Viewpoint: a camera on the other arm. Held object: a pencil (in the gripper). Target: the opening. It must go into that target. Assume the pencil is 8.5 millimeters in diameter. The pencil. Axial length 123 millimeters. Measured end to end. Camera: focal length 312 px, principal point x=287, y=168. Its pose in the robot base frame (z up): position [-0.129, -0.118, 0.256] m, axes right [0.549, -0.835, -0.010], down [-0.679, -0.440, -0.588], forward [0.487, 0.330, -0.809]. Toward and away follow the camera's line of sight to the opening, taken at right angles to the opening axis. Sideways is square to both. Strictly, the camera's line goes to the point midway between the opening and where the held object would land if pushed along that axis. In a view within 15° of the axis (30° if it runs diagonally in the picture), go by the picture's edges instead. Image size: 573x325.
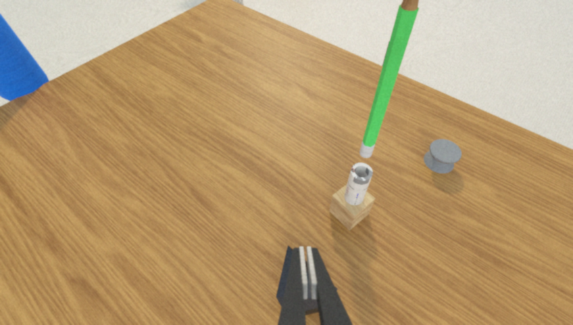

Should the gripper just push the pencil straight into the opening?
Not yet. Shift the pencil 1.3 mm to the right. Then slide it straight in.
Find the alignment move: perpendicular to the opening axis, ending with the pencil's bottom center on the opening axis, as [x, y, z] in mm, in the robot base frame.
[-0.4, -1.4, 0.0]
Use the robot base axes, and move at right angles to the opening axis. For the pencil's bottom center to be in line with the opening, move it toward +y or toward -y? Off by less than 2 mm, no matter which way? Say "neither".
neither
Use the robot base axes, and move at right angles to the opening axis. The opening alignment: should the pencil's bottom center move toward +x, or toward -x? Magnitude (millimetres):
-x, 0.4 mm
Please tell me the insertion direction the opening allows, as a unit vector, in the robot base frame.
[0.00, 0.00, -1.00]
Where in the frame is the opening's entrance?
x=361, y=171
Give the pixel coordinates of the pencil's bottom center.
x=365, y=154
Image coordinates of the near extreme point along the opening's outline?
x=360, y=177
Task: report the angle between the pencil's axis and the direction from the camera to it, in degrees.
41°
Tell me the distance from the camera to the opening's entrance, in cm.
24.0 cm
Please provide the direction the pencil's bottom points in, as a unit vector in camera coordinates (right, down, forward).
[0.01, 0.59, 0.81]
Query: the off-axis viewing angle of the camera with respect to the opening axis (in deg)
37°
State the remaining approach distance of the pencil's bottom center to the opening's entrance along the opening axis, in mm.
19.5 mm
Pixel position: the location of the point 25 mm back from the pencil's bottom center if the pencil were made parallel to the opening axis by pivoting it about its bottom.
x=372, y=129
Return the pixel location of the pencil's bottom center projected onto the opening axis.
x=366, y=155
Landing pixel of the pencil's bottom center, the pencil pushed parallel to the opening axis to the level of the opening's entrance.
x=360, y=170
